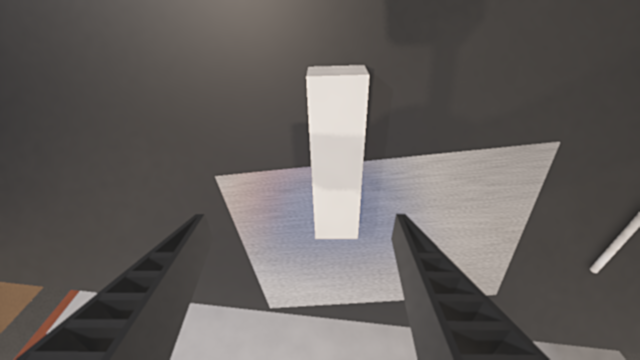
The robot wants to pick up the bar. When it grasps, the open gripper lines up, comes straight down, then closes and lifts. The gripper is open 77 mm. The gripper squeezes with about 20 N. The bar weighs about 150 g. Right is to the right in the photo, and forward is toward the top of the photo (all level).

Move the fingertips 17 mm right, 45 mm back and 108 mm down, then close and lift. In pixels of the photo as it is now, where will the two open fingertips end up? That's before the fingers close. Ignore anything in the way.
(286, 172) and (379, 172)

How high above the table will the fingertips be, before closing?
22 mm

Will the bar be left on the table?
No.
